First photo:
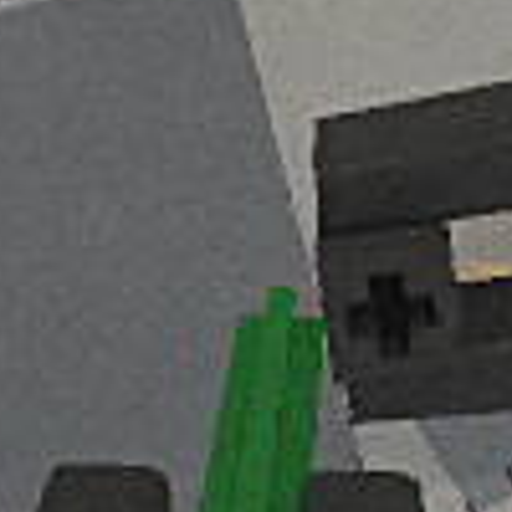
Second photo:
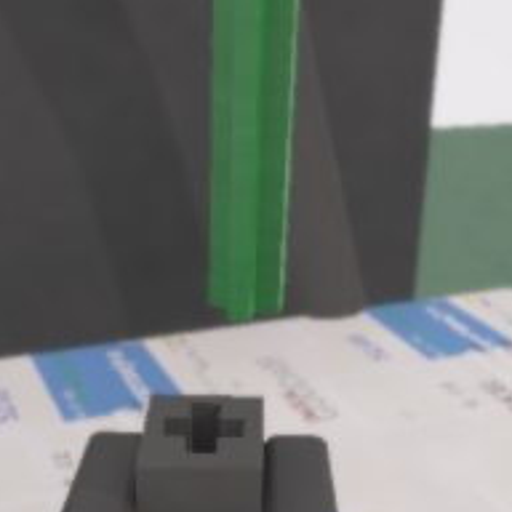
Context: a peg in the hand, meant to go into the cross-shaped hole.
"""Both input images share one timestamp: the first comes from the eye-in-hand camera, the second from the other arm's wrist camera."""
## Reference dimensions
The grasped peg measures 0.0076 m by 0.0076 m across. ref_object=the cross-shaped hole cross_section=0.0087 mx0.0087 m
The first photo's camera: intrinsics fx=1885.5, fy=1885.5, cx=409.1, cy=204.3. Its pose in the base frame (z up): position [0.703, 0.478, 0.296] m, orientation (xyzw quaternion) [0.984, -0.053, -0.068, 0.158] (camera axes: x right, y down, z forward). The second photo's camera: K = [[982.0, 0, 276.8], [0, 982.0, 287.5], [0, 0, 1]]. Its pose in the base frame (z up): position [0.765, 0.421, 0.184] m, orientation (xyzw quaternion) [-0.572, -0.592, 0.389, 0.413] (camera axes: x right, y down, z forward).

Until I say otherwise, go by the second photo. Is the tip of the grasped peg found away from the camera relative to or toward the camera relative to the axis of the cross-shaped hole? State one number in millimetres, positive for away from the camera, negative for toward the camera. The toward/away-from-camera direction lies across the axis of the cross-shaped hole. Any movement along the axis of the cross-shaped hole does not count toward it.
9.0
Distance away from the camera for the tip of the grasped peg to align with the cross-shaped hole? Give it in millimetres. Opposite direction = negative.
-9.0
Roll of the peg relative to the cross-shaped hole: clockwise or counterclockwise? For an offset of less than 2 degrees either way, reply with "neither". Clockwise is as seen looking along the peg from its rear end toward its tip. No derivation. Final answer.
clockwise
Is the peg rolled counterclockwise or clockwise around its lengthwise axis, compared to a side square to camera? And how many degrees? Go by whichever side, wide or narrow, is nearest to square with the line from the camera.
clockwise, 12 degrees
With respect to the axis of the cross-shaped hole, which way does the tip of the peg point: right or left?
left
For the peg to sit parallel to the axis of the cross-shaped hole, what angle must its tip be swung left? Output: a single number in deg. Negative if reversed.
-2
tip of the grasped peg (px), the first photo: [281, 328]
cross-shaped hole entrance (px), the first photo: [390, 316]
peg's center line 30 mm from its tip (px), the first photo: [259, 477]
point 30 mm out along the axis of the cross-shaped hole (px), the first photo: [394, 462]
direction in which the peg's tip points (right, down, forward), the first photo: [-0.01, -0.30, 0.95]
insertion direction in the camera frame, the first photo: [-0.02, -0.33, 0.94]
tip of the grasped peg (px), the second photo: [246, 304]
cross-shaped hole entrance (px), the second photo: [203, 427]
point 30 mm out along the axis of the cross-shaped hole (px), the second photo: [196, 158]
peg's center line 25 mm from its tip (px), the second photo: [253, 79]
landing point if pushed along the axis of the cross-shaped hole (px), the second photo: [245, 378]
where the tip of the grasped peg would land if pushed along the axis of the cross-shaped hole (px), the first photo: [286, 287]
